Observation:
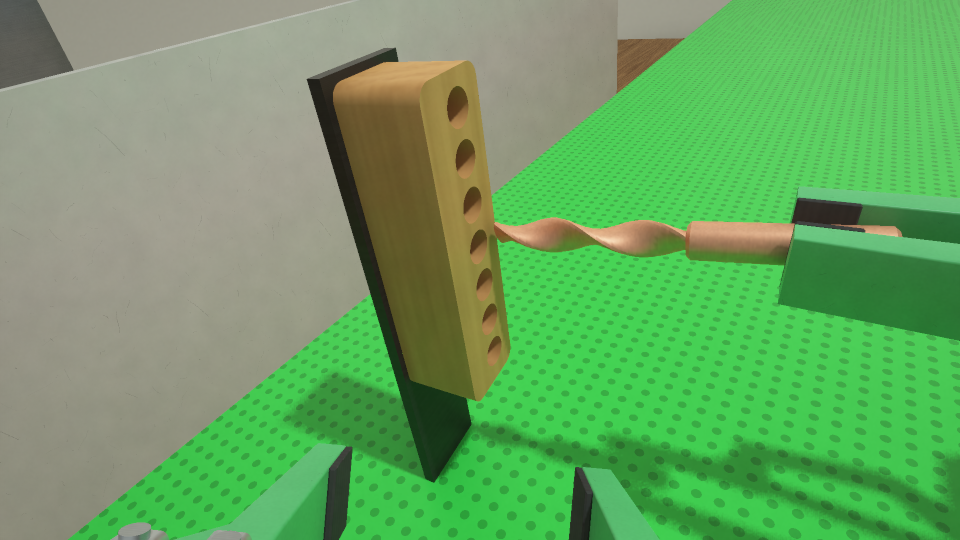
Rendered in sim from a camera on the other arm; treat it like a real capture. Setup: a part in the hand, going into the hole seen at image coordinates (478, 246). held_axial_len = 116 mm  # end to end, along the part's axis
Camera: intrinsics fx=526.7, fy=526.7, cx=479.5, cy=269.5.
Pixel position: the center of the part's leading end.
(499,232)
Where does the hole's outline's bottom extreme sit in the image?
(476,264)
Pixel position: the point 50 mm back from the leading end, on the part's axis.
(640,238)
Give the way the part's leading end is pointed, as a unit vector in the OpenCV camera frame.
[-0.89, -0.07, 0.45]
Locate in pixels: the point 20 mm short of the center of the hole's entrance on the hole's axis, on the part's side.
(531,255)
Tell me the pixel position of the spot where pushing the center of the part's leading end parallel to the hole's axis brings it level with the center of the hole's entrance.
(492,231)
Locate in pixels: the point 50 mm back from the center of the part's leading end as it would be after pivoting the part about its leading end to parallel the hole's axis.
(638,252)
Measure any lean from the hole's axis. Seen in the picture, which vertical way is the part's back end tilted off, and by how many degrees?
Up, 5°
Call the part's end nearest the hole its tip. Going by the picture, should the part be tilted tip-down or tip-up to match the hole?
tip-up
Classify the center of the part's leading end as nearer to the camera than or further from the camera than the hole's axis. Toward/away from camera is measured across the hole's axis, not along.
Further
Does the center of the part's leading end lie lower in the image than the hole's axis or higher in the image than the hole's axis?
Higher
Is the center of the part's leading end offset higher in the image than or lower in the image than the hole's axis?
Higher
